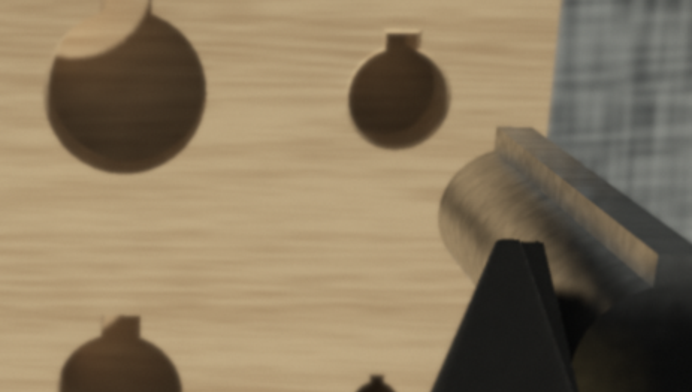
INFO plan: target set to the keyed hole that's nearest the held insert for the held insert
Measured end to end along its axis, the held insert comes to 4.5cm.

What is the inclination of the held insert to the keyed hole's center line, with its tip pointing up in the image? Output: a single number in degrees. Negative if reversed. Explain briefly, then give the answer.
Tip at (504,213)
30 mm back along its center line: (599,307)
If it were straight, that would be at (582,288)
The difference has a component of 20.0 px down in the image
At about 11.5 px/mm, that's 20.0 / 11.5 = 1.7 mm
Its back end leans asin(1.7 / 30) = 3° that way, so its tip points up in the image
Answer: 3
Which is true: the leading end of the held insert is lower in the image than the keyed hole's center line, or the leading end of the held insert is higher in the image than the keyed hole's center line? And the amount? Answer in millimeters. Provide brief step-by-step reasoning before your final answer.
Tip at (504,213), keyed hole at (397,98)
Gap along the axis ≈ 68.3 mm
Pushed straight in, it lands at (407,120)
Its miss has a component of 22.0 px down in the image
Scale that way ≈ 6.59 px/mm
Offset = 22.0 / 6.59 = 3.3 mm
Answer: 3.3 mm lower
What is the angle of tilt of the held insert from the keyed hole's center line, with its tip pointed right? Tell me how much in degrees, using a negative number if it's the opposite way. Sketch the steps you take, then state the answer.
Tip at (504,213)
30 mm back along its center line: (599,307)
If it were straight, that would be at (582,288)
The difference has a component of 19.4 px right
At about 12.16 px/mm, that's 19.4 / 12.16 = 1.6 mm
Its back end leans asin(1.6 / 30) = 3° that way, so its tip points left
Answer: -3
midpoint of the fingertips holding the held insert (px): (618,268)
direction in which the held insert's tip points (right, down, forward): [0.03, -0.34, 0.94]
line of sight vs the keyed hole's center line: 11 deg
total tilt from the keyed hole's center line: 5 deg
